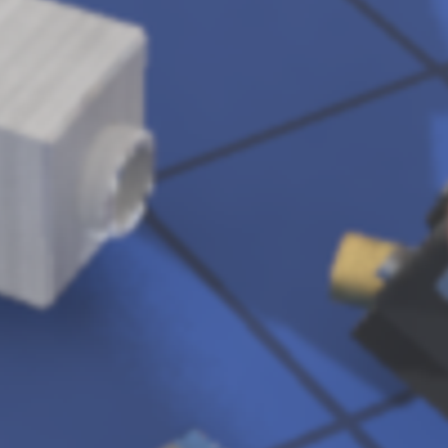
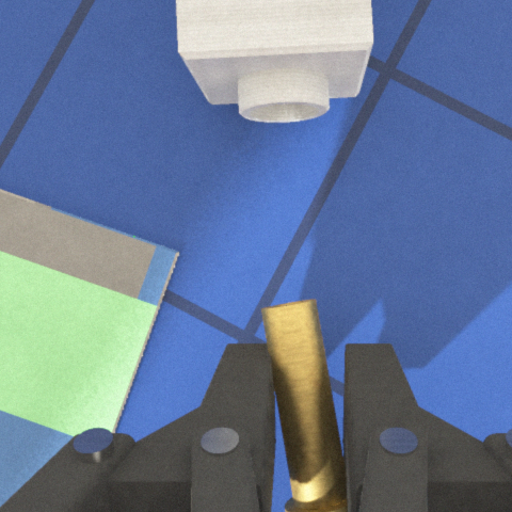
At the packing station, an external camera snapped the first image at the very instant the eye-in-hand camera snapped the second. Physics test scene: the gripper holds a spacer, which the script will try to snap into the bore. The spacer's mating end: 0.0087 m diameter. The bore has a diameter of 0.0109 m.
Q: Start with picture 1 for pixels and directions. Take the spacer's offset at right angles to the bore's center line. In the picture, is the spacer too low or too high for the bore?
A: It's too low in the picture.
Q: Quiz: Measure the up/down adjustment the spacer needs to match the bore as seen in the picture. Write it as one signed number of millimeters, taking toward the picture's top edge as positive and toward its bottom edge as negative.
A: +1.3 mm
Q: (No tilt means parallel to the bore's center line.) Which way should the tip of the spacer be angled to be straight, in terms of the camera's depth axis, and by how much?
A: Away from the camera, 5°
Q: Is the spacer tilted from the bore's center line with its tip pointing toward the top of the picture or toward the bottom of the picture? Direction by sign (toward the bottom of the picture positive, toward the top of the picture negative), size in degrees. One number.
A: +4
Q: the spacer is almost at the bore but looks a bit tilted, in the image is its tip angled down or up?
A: its tip is angled down.
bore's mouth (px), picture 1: [133, 186]
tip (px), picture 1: [340, 267]
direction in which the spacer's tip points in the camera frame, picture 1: [-0.92, -0.29, 0.27]
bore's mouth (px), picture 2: [284, 112]
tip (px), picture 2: [288, 304]
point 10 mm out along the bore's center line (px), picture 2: [287, 175]
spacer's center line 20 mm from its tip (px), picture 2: [310, 433]
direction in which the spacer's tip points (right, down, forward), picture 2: [-0.17, -0.98, 0.06]
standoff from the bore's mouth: 29.9 mm
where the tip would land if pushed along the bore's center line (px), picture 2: [278, 114]
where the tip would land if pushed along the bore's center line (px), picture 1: [129, 196]
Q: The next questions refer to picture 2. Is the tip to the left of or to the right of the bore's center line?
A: left
